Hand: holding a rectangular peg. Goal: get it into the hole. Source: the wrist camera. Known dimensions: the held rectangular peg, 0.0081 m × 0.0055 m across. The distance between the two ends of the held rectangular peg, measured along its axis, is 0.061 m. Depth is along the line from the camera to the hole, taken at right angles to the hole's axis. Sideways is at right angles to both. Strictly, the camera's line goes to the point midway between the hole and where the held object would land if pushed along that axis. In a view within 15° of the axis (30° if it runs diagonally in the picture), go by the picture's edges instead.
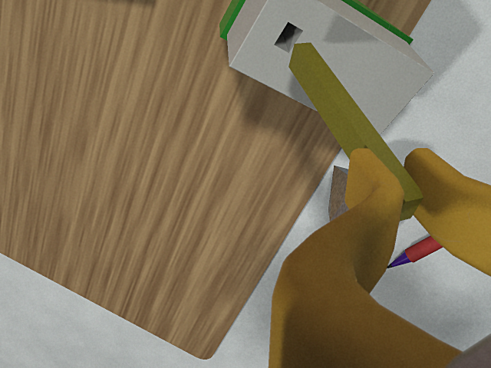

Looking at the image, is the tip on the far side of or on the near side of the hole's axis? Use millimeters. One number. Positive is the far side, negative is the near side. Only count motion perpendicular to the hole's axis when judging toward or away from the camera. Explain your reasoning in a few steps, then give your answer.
Tip at (299, 54), hole at (288, 37)
Gap along the axis ≈ 11.8 mm
Pushed straight in, it lands at (293, 40)
Its miss has a component of 4.5 px to the far side
Scale that way ≈ 2.93 px/mm
Offset = 4.5 / 2.93 = 1.5 mm
Final answer: 1.5

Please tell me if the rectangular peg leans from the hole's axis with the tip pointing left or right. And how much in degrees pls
10° left

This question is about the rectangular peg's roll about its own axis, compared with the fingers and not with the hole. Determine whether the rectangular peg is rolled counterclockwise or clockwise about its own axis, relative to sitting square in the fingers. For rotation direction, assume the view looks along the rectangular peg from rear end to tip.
Clockwise

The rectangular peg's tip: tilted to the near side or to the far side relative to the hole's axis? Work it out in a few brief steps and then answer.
If it were straight, the rectangular peg would be seen about 25° from end-on
It's seen about 44° from end-on
Its rear end leans 44 - 25 = 19° to the far side, so its tip points to the near side
Final answer: Near side

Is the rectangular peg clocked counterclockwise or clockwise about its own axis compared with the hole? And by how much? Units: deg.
24° counterclockwise

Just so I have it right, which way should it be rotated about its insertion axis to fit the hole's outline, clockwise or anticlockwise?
Clockwise

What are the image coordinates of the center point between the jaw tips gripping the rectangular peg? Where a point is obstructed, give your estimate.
(384, 174)

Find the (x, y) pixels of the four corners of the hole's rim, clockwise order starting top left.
(288, 21), (303, 30), (288, 53), (273, 44)
